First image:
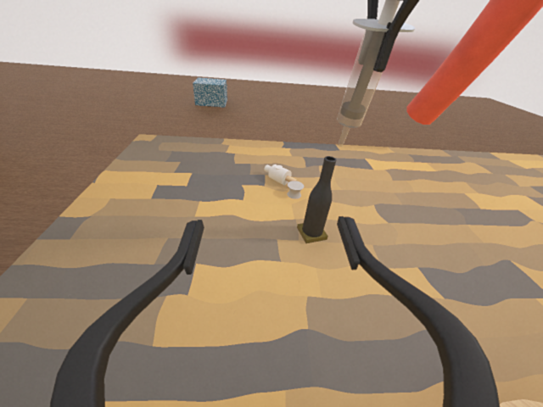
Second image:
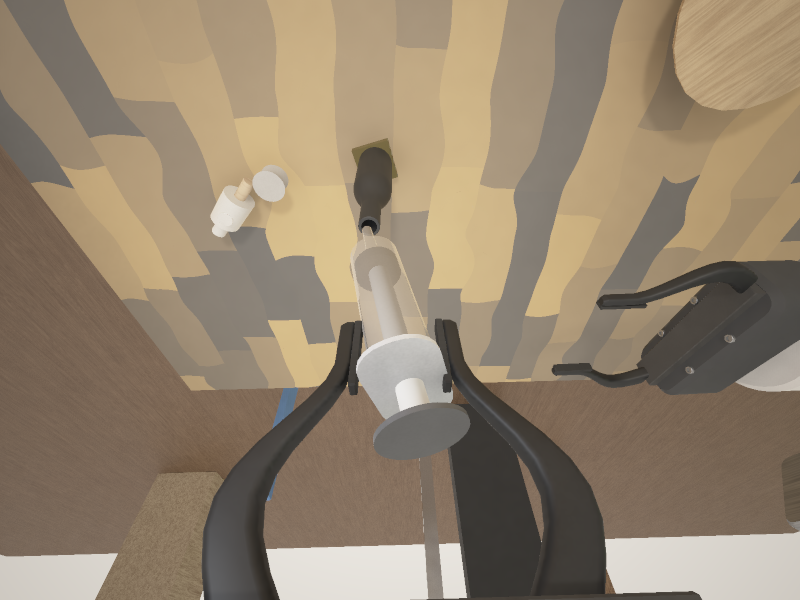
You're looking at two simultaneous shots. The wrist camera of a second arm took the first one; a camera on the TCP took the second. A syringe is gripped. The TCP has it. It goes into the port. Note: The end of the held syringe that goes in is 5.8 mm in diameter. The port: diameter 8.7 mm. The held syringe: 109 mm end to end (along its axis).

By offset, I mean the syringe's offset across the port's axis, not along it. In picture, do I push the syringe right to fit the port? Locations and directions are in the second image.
Yes
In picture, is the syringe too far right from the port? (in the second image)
No
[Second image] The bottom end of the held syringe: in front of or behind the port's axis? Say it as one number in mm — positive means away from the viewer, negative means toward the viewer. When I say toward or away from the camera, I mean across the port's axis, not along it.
-6.0
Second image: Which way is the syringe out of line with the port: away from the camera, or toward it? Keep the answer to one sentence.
It is out of line toward the camera.
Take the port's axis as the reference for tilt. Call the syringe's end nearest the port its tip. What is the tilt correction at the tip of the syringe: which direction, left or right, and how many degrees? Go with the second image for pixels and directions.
Right, 11°
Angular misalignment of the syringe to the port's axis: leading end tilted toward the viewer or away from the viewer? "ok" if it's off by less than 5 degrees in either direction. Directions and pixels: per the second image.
ok
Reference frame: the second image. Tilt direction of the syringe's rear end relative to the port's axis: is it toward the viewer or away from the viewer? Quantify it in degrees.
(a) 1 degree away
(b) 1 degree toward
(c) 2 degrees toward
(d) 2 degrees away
c
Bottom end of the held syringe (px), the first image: (340, 145)
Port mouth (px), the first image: (330, 158)
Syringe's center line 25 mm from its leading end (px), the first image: (349, 120)
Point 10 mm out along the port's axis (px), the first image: (332, 149)
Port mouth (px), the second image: (369, 226)
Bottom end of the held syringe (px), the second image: (366, 230)
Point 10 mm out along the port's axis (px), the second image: (368, 236)
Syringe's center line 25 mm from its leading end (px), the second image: (374, 257)
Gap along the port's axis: 14.2 mm
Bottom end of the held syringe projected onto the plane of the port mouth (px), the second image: (368, 216)
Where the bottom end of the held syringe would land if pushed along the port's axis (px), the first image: (336, 158)
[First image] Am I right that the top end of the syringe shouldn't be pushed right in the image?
Yes
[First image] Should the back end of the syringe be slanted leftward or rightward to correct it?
It should be slanted leftward.
